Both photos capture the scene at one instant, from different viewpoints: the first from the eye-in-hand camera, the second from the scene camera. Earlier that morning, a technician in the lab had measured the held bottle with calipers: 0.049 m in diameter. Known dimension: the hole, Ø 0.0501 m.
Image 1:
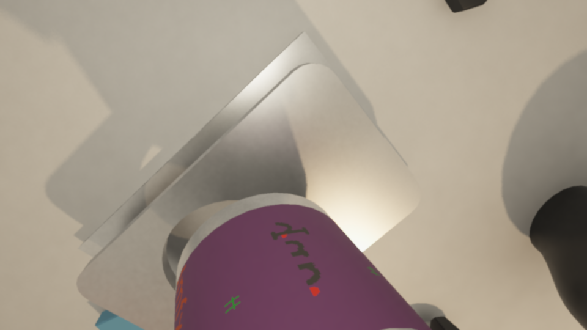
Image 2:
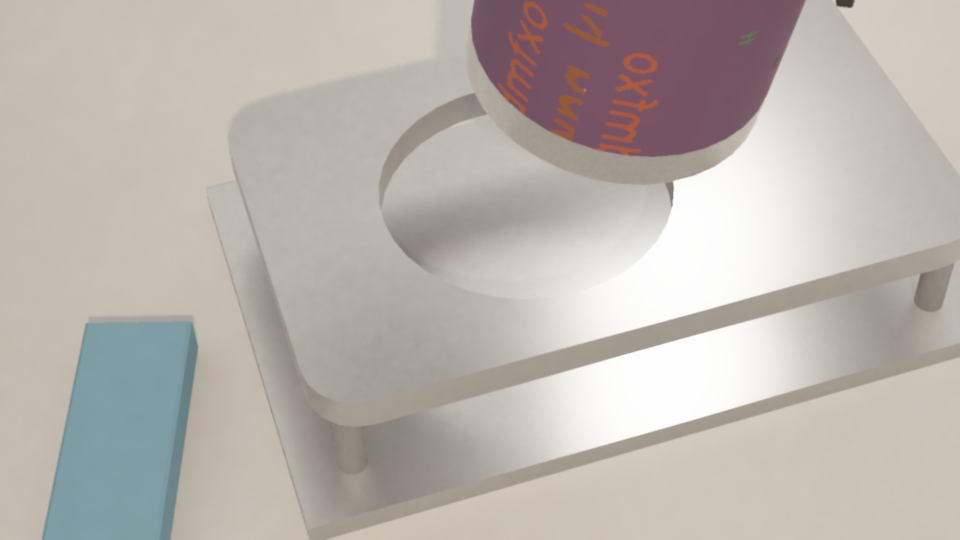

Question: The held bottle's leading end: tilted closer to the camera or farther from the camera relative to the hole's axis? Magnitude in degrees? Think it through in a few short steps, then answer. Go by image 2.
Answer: Leading end at (611, 77)
10 mm back along its center line: (624, 33)
If it were straight, that would be at (613, 30)
The difference has a component of 2.7 px closer to the camera
At about 4.14 px/mm, that's 2.7 / 4.14 = 0.7 mm
Its tail end leans asin(0.7 / 10) = 4° that way, so its leading end points farther from the camera
Answer: Farther, 4°

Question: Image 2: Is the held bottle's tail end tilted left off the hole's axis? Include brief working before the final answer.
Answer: Leading end at (611, 77)
10 mm back along its center line: (624, 33)
If it were straight, that would be at (613, 30)
The difference has a component of 10.7 px right
At about 6.3 px/mm, that's 10.7 / 6.3 = 1.7 mm
Its tail end leans asin(1.7 / 10) = 10° that way, so its leading end points left
Answer: No

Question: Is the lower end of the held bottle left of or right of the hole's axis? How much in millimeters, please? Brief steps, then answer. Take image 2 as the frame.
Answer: Leading end at (611, 77), hole at (526, 185)
Gap along the axis ≈ 18.0 mm
Pushed straight in, it lands at (608, 154)
Its miss has a component of 81.5 px right
Scale that way ≈ 5.87 px/mm
Offset = 81.5 / 5.87 = 13.9 mm
Answer: Right, 13.9 mm

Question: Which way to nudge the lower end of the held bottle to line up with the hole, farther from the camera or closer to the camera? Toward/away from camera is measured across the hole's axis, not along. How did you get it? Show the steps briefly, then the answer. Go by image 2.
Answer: Image 2: leading end at (611, 77), hole at (526, 185)
Image 1: leading end at (264, 263), hole at (234, 260)
Let g be the gap along the axis, d the offset away from image 2's camera, and s the offset to the right in image 2
s ≈ 13.9 mm
In image 2 it looks 17.7 mm out along the axis: 0.69 g + 0.72 d - 0.03 s = 17.7
In image 1 it looks 1.0 mm out along the axis: 0.63 g - 0.69 d - 0.36 s = 1.0
Solving: g = 18.1 mm, d = 7.8 mm
Answer: Closer

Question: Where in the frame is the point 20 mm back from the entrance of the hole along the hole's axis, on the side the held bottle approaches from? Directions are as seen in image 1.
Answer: (232, 303)

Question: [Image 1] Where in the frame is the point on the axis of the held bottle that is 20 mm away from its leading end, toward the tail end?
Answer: (284, 316)

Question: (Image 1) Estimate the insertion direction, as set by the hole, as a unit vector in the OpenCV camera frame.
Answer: [-0.17, -0.36, 0.92]

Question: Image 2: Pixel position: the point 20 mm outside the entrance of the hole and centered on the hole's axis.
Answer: (525, 99)

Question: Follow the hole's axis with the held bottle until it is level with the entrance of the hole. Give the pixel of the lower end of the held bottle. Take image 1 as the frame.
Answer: (260, 230)
